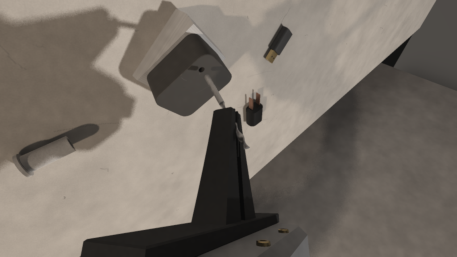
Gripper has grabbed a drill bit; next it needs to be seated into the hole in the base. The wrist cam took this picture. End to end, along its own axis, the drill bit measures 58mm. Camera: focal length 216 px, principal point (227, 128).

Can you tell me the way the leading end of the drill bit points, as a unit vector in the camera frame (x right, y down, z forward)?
[-0.39, -0.74, 0.55]

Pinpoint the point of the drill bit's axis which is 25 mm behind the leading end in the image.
(221, 102)

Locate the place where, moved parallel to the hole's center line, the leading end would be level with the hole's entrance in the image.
(202, 68)

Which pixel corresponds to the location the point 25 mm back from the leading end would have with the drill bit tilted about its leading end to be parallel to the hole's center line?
(223, 104)

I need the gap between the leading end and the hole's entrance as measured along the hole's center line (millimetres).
7.7 mm

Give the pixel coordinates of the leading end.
(206, 76)

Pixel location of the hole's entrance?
(201, 69)

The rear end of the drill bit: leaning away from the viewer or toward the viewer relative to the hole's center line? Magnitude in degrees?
toward, 5 degrees

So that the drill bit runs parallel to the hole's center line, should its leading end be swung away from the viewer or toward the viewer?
toward
